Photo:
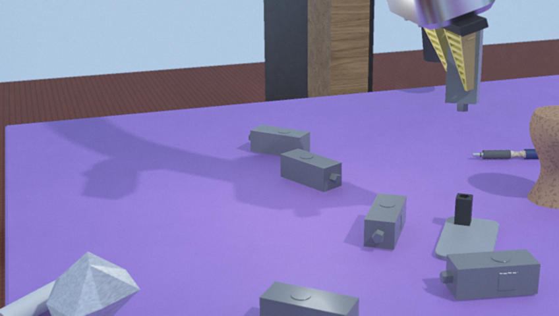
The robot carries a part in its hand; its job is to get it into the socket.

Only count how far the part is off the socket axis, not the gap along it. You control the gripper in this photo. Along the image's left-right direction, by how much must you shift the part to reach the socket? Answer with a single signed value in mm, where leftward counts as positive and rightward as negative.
-5 mm
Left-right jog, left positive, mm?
-5 mm
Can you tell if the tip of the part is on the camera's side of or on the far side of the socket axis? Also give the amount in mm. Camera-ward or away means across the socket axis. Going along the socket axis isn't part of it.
0 mm
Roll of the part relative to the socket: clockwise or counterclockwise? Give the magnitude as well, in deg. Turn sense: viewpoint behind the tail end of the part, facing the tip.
Unclear from this view: probably between 6 degrees clockwise and 36 degrees counterclockwise. I'd look again from closer, or from another side.
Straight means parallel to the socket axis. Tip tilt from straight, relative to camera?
9° toward the camera.
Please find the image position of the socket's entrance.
(464, 196)
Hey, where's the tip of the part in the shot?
(461, 111)
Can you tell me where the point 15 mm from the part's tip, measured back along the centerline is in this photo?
(463, 88)
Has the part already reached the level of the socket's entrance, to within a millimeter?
no
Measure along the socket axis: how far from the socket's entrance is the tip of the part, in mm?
60 mm
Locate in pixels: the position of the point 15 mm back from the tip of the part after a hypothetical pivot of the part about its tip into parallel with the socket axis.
(463, 89)
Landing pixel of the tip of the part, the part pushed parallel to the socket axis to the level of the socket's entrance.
(456, 195)
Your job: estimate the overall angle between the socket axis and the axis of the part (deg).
9 degrees
